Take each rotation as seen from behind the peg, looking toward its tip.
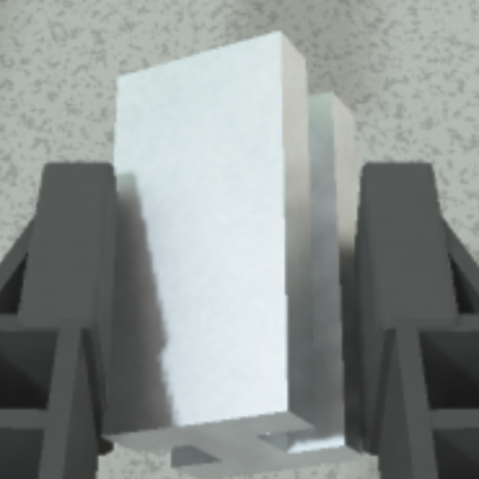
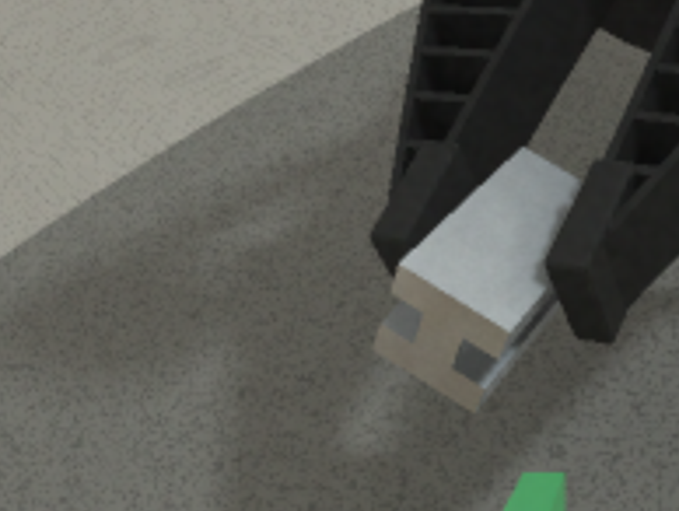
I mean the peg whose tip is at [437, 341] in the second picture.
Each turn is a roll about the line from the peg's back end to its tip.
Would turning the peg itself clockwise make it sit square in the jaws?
Yes
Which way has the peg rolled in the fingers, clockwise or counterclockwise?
Counterclockwise
